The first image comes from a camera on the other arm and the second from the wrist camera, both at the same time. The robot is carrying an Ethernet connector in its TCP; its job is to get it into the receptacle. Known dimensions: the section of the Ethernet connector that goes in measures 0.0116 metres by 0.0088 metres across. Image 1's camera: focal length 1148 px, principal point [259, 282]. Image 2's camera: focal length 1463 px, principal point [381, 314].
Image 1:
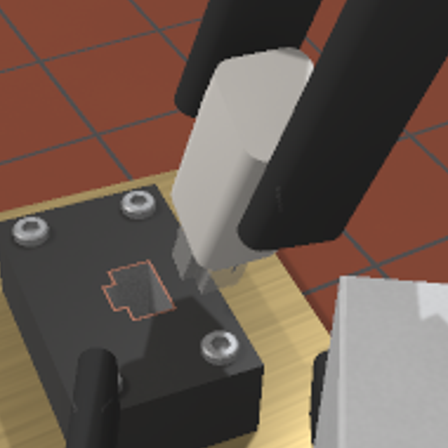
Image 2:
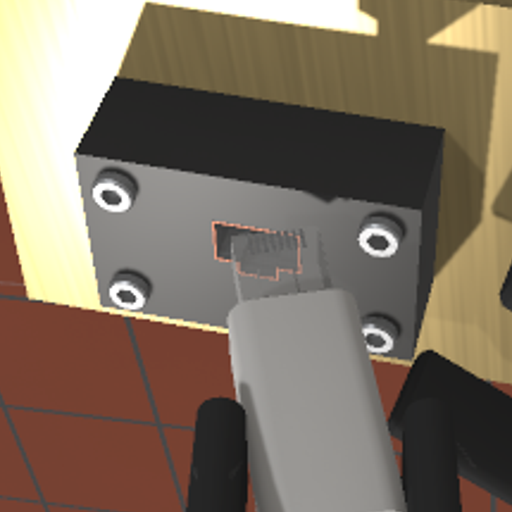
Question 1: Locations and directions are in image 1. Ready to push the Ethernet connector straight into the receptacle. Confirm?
Not yet. Tilt the Ethernet connector's tail end 9 degrees to the left and 22 degrees further from the camera, pivoting on its tip. Shift the Ethernet connector 11 mm to the left and 1 mm further from the camera. Then guide it straight in.
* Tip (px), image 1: [206, 259]
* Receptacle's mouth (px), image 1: [141, 290]
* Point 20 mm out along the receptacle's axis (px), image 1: [140, 202]
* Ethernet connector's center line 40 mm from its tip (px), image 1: [262, 138]
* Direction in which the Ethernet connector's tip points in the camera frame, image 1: [-0.23, 0.39, 0.89]
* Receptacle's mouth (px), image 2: [256, 247]
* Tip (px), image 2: [274, 247]
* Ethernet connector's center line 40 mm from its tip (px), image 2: [325, 487]
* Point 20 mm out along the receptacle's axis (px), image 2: [217, 351]
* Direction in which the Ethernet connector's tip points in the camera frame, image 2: [-0.20, -0.73, 0.66]
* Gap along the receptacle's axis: 9 mm
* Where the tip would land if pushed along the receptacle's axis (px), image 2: [290, 203]
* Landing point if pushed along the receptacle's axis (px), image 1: [205, 295]
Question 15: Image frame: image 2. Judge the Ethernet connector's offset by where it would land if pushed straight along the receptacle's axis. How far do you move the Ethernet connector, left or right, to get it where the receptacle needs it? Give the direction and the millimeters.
2 mm left
